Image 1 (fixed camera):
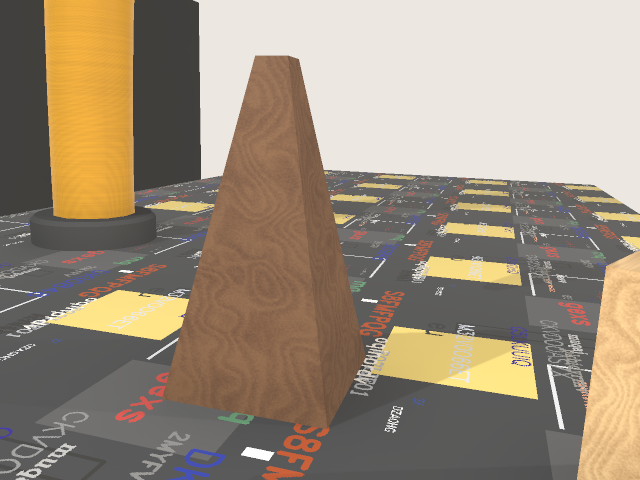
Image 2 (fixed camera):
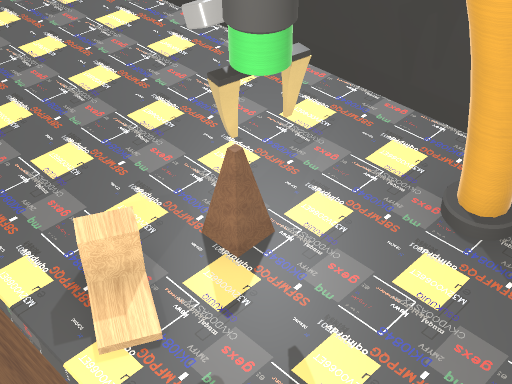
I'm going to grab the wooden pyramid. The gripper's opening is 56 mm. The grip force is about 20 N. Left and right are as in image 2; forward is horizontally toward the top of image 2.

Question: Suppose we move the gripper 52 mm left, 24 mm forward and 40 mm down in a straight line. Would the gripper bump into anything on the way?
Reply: No
